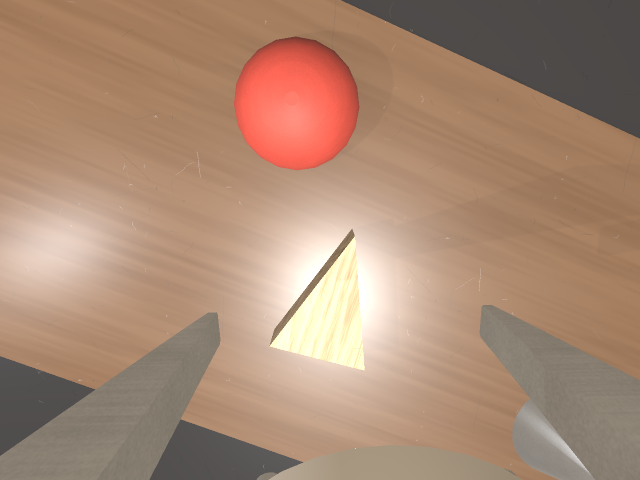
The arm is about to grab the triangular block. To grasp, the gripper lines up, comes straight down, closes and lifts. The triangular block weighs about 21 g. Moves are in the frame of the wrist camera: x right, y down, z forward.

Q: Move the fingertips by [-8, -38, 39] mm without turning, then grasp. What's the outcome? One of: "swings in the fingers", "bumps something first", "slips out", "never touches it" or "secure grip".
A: secure grip
